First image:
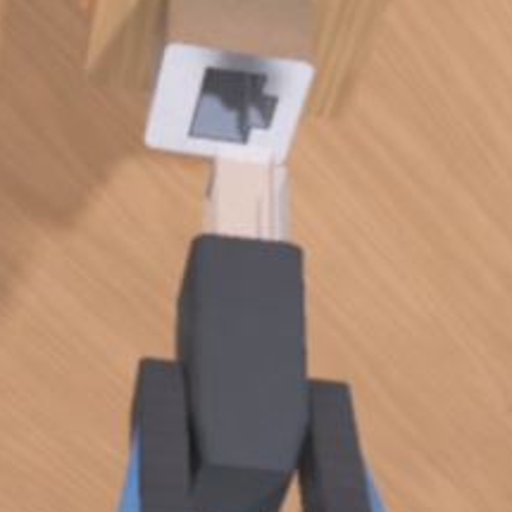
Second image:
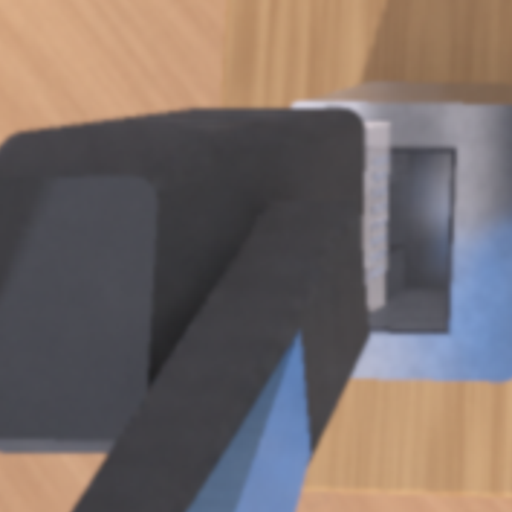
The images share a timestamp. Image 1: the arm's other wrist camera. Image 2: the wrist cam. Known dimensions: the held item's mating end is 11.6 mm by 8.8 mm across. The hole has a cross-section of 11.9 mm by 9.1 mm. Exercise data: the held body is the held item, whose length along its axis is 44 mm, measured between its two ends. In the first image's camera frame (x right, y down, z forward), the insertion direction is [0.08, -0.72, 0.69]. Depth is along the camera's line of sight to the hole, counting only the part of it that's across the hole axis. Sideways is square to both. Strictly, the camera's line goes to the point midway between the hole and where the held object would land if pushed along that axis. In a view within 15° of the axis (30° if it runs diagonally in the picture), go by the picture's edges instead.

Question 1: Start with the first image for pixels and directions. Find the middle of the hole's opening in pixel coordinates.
[226, 106]
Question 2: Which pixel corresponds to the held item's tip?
[237, 174]
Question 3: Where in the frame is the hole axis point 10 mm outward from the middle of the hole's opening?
[225, 166]
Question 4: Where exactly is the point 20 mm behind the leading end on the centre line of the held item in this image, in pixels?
[238, 309]
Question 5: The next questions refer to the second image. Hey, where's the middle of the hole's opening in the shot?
[400, 239]
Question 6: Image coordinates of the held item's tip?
[340, 212]
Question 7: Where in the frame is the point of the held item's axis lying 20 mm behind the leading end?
[233, 247]
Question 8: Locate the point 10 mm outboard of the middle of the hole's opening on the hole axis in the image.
[361, 262]
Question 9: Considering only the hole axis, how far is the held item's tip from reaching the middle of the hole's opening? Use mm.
8 mm
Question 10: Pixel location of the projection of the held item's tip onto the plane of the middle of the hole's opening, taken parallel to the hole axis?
[374, 196]
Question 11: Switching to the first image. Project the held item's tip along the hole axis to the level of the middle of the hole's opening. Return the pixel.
[238, 124]
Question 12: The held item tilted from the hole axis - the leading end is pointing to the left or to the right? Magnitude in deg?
1° left
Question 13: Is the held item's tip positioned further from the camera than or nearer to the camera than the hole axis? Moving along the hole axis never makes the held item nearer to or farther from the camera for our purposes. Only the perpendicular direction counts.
Further
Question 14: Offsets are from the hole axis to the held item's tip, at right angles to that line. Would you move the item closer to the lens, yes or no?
Yes
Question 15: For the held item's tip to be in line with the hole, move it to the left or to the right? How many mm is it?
2 mm left
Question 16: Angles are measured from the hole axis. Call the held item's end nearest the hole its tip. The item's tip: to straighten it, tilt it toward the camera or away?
Away, by 2°.
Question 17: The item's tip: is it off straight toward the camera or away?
Toward, by 2°.
